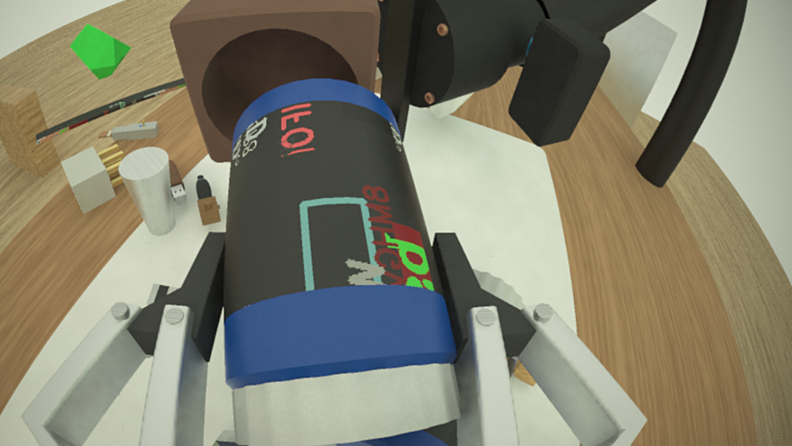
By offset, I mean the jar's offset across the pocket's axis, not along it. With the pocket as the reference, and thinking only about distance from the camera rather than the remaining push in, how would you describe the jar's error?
Further from the camera than the target
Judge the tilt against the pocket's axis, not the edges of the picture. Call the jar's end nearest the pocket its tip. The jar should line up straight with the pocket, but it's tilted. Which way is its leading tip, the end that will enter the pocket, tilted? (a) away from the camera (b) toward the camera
b
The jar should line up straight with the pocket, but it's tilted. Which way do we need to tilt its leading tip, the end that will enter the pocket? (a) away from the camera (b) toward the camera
a
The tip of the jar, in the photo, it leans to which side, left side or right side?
left
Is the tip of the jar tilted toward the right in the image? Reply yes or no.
no
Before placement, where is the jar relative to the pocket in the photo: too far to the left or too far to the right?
It's too far to the right.
